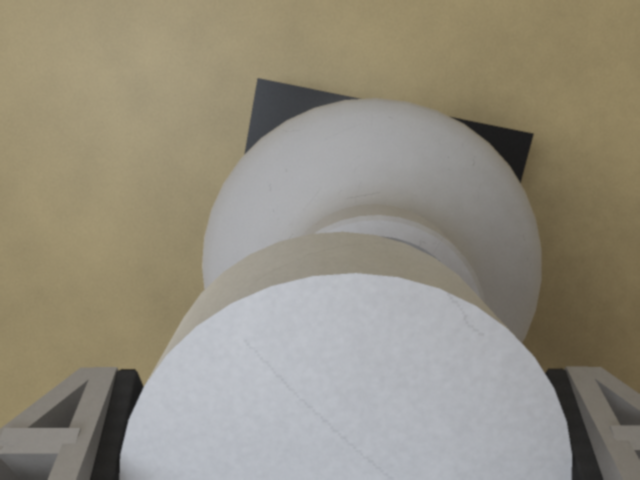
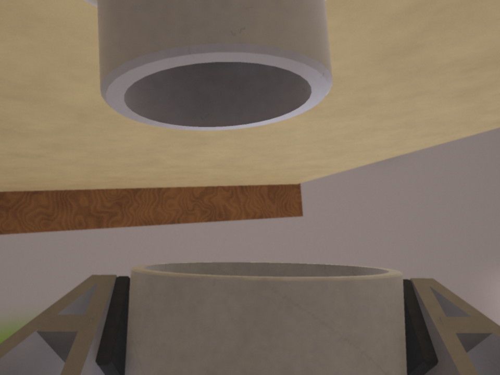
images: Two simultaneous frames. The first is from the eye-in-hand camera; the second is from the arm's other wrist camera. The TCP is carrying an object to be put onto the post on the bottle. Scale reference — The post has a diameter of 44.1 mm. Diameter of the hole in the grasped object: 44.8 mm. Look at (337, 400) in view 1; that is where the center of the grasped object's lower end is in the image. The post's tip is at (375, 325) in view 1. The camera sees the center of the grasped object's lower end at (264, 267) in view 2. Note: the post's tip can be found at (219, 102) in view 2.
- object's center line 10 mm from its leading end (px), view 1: (342, 439)
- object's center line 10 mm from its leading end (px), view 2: (264, 321)
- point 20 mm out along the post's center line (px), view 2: (226, 202)
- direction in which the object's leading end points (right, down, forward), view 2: [0.01, -0.99, 0.14]
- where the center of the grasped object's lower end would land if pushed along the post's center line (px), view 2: (252, 100)
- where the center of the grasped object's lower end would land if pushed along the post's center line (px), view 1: (341, 324)

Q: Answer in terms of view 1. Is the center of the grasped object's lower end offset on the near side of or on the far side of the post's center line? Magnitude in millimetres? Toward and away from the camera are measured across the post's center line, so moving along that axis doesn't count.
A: 0.4 mm to the near side

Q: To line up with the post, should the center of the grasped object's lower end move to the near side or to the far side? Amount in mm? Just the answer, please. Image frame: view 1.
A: 0.4 mm to the far side

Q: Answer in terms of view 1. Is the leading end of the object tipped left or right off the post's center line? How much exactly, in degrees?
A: 5° left

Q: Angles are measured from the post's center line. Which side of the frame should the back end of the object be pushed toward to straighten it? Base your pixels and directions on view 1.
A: Left

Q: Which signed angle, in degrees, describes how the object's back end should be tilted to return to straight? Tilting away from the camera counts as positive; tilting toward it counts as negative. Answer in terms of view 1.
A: -3°

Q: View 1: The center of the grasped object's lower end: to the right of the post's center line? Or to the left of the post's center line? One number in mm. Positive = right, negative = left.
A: -6.6

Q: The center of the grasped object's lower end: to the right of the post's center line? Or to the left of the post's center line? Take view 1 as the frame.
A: left
